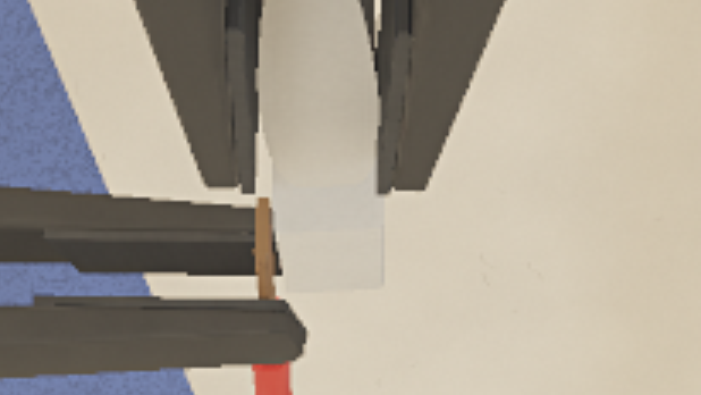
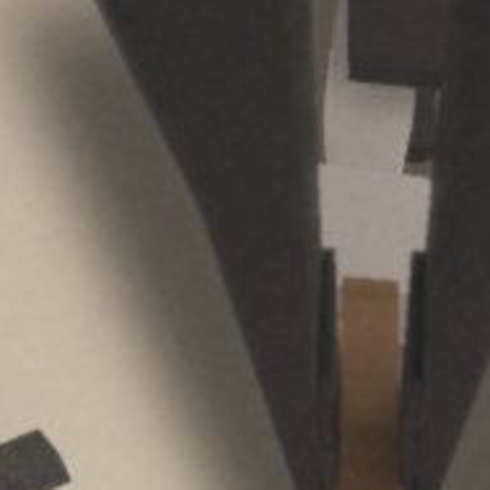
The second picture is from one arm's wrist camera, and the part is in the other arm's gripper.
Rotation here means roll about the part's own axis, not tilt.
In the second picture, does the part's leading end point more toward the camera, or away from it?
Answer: Toward

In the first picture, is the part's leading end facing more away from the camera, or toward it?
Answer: Away

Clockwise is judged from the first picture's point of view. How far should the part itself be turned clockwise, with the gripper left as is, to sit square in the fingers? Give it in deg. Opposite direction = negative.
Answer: 3
